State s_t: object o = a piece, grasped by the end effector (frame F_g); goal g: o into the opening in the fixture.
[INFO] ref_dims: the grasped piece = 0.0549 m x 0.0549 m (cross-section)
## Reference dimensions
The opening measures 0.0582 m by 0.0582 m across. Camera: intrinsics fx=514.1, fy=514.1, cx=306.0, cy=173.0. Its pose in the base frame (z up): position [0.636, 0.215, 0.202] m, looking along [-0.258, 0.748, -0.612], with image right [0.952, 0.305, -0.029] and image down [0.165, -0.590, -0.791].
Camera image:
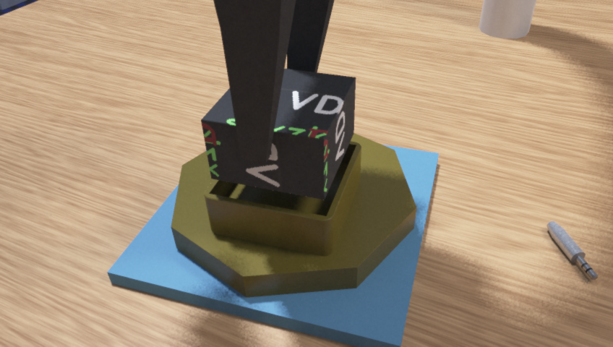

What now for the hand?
It's lined up and straight, so slide it straight in.
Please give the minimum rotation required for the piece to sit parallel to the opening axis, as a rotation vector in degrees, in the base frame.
[0, 0, 0]
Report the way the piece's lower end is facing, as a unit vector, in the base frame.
[0.00, 0.00, -1.00]
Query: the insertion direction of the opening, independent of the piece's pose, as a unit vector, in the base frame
[0.00, 0.00, -1.00]
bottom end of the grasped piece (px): (286, 155)
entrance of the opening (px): (286, 167)
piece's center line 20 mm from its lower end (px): (284, 120)
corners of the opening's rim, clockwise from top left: (255, 129), (356, 144), (326, 216), (208, 193)
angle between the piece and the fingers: 7°
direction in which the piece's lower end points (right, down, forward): [0.03, 0.79, 0.61]
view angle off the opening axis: 53°
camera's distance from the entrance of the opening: 25.9 cm
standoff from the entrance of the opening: 8.1 mm
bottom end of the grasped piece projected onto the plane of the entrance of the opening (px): (287, 168)
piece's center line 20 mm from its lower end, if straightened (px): (284, 120)
